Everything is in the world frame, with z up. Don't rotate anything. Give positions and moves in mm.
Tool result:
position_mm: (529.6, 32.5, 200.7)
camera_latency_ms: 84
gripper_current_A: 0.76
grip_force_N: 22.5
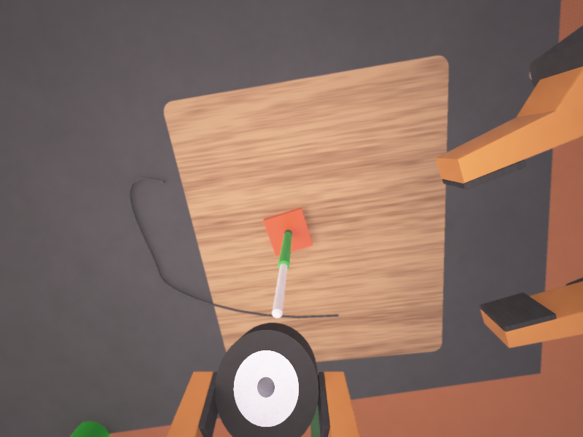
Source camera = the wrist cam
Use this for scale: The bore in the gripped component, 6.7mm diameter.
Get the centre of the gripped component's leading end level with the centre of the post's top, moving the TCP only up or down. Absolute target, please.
(529.6, 32.5, 167.6)
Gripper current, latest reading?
0.76 A
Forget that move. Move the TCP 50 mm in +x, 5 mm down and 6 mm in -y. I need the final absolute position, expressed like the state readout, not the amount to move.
(579.6, 26.5, 195.7)
